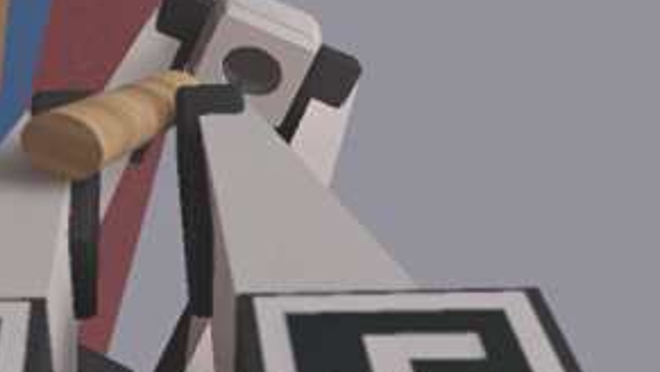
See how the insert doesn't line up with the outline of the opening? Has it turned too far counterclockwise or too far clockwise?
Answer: counterclockwise
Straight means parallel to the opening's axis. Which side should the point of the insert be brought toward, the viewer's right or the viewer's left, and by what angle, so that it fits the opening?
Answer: The viewer's left, 8°
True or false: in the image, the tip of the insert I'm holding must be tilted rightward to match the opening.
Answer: False
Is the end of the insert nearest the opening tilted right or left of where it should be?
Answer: right
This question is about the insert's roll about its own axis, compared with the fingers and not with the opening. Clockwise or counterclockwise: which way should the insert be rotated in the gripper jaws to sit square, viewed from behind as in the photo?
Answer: Counterclockwise
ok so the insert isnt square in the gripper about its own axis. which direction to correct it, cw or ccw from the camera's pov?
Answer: ccw
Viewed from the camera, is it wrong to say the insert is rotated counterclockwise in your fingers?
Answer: Yes
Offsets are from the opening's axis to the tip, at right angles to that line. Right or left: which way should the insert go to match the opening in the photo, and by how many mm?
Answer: Right, 8.9 mm
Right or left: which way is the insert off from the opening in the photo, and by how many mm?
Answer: Left, 8.9 mm
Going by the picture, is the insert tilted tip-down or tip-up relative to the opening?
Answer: tip-down
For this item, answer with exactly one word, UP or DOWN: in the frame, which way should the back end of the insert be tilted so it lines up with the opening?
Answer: DOWN
